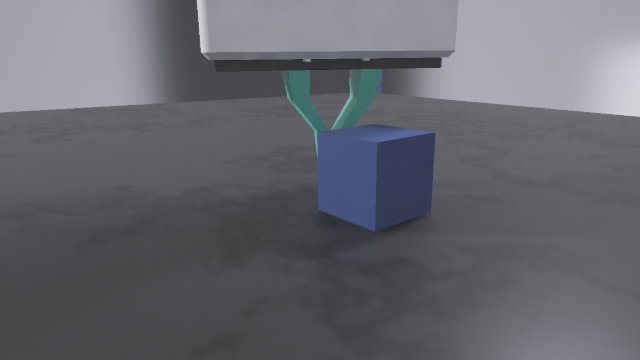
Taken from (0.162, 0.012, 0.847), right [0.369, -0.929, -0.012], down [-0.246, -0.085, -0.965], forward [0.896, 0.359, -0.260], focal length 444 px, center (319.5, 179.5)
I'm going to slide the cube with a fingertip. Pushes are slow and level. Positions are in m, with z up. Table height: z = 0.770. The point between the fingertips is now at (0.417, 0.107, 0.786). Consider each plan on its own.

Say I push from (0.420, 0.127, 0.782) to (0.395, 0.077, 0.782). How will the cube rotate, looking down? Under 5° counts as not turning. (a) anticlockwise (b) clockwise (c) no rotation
b

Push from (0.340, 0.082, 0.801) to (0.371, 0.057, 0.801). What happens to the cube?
It slides, and turns counterclockwise by about 35° (seen from above).

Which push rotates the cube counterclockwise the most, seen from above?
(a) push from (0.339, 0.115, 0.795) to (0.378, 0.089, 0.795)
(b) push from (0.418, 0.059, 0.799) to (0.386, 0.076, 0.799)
(b)

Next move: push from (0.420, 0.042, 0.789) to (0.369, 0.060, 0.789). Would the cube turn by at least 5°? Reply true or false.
true

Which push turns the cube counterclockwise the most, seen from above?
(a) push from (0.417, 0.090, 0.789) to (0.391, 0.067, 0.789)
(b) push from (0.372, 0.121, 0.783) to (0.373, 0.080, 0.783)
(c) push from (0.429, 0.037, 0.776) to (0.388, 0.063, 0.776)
(b)
